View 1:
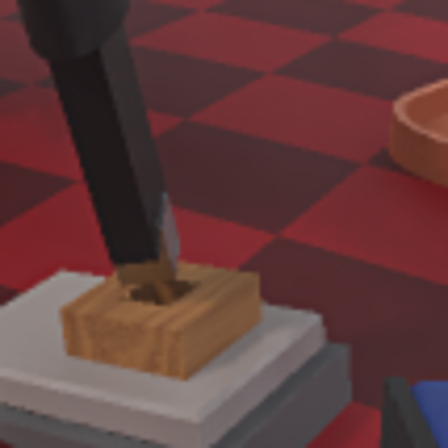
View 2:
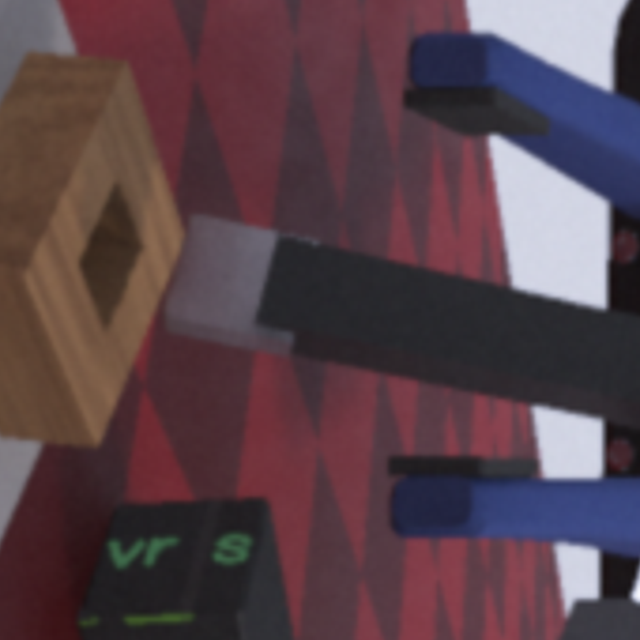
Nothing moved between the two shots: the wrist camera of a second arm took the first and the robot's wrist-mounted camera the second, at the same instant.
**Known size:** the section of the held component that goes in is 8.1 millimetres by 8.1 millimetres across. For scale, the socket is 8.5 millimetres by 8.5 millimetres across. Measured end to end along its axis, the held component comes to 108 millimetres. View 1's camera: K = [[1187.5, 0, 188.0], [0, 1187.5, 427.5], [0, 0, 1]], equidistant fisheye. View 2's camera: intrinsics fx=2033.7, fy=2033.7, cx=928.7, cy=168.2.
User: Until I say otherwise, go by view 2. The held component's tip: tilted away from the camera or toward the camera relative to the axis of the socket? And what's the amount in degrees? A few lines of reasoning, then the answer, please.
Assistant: If it were straight, the held component would be seen about 70° from end-on
It's seen about 87° from end-on
Its rear end leans 87 - 70 = 17° away from the camera, so its tip points toward the camera
Answer: toward, 17°
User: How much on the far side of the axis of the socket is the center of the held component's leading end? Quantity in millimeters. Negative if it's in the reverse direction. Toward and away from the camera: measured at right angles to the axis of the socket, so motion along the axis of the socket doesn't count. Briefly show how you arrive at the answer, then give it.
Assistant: View 2: tip at (176, 272), socket at (112, 255)
View 1: tip at (151, 266), socket at (160, 290)
Let g be the gap along the axis, d the offset away from view 2's camera, and s the offset downward in view 2
s ≈ 0.8 mm
In view 2 it looks 4.8 mm out along the axis: 0.93 g + 0.37 d = 4.8
In view 1 it looks 3.7 mm out along the axis: 0.92 g - 0.39 d = 3.7
Solving: g = 4.6 mm, d = 1.4 mm
Answer: 1.4
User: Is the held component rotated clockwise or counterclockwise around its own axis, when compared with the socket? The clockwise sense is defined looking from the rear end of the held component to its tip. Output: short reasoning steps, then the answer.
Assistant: Across its tip, its midline runs from (163, 320) to (190, 225)
Matched to the socket, that would run from (164, 312) to (189, 234)
So it's rolled about 26° counterclockwise
Answer: counterclockwise
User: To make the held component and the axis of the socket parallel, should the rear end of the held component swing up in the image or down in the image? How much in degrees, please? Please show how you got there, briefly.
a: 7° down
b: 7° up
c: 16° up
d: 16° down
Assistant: Tip at (176, 272)
30 mm back along its center line: (556, 356)
If it were straight, that would be at (561, 310)
The difference has a component of 47.4 px down in the image
At about 12.64 px/mm, that's 47.4 / 12.64 = 3.7 mm
Its rear end leans asin(3.7 / 30) = 7° that way, so its tip points up in the image
Answer: b
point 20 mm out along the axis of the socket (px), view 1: (145, 160)
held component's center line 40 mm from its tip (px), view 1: (82, 24)
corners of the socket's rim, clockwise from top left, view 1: (119, 297), (152, 276), (199, 284), (167, 306)
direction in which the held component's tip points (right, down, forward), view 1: [0.20, 0.67, 0.72]
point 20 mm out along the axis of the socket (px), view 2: (370, 280)
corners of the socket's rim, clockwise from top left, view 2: (118, 177), (143, 247), (106, 332), (79, 263)
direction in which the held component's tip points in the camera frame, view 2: [-0.93, -0.24, -0.27]
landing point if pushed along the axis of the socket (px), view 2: (118, 266)
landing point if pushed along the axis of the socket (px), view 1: (154, 295)
